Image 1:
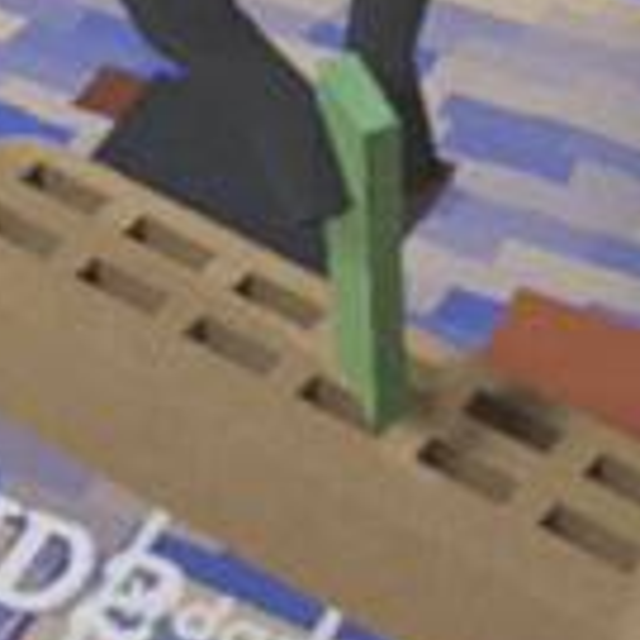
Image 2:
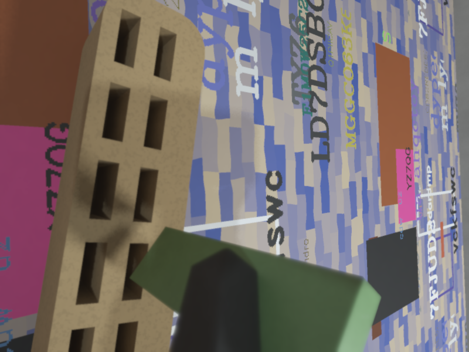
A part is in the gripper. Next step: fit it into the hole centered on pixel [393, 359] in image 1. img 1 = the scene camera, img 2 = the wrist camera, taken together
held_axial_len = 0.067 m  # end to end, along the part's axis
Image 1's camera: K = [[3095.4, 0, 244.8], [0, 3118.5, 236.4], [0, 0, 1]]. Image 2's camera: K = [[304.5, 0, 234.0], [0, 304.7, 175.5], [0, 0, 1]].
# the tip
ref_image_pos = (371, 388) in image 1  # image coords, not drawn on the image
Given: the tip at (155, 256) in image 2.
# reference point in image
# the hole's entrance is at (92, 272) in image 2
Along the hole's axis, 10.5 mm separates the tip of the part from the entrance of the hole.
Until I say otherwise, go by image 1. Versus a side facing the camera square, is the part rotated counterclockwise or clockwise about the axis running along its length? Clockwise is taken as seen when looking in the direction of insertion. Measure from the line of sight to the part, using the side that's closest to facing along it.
counterclockwise

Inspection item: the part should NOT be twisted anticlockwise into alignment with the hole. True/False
False

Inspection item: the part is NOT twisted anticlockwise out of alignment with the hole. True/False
True

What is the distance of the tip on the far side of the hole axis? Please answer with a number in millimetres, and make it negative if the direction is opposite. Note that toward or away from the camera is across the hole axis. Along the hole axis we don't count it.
-16.2

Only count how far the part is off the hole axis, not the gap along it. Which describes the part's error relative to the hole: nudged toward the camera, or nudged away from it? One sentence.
It's nudged toward the camera.

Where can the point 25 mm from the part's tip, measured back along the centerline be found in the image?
(366, 284)

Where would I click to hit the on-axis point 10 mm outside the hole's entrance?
(392, 320)

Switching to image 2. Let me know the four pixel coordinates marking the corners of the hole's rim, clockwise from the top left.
(85, 242), (107, 242), (98, 303), (75, 305)

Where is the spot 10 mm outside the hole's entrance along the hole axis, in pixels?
(100, 280)

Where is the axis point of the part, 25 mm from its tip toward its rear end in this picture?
(195, 275)

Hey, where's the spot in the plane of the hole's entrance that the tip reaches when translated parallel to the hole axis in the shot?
(143, 250)

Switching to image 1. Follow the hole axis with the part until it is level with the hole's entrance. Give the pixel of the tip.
(373, 429)
